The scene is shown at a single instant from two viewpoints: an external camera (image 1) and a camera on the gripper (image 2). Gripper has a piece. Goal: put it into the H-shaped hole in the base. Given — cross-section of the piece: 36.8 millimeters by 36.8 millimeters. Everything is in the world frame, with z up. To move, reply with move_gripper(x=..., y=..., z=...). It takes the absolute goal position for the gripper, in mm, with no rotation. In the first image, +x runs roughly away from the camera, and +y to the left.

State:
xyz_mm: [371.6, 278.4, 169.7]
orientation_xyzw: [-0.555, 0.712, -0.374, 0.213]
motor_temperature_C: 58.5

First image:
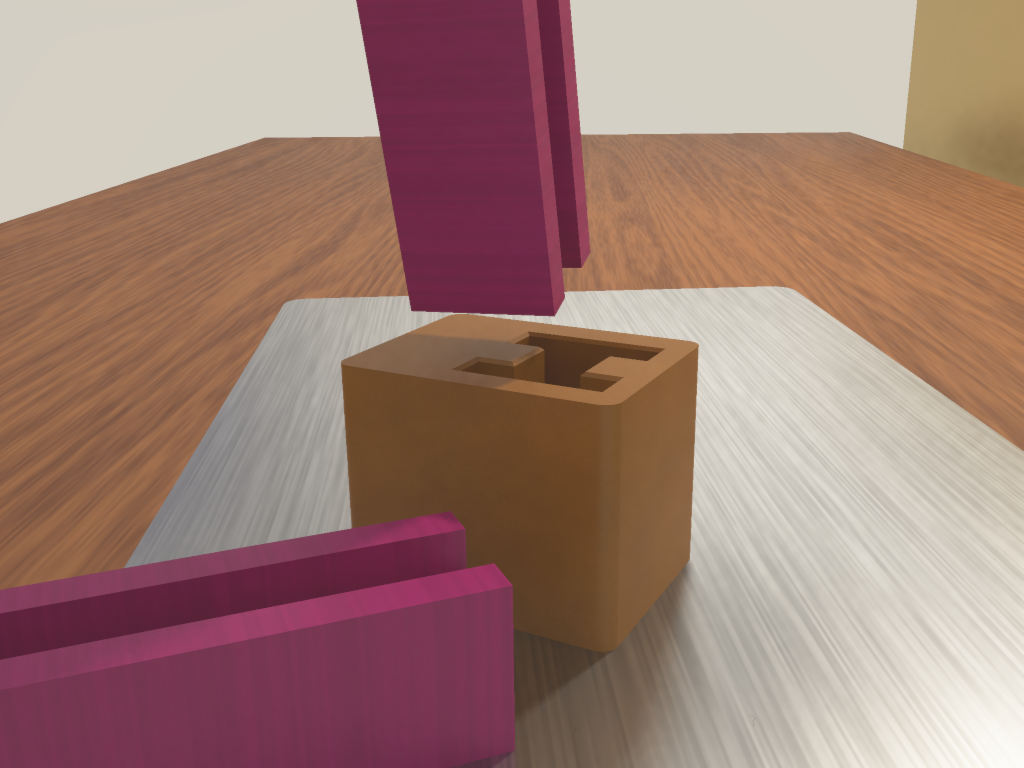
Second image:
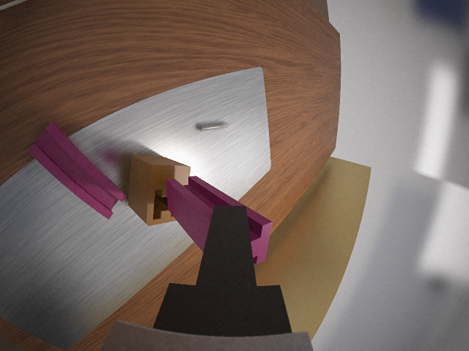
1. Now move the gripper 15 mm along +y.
move_gripper(x=371.6, y=293.4, z=169.7)
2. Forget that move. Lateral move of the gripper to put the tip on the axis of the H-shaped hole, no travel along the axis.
move_gripper(x=355.9, y=264.2, z=169.7)
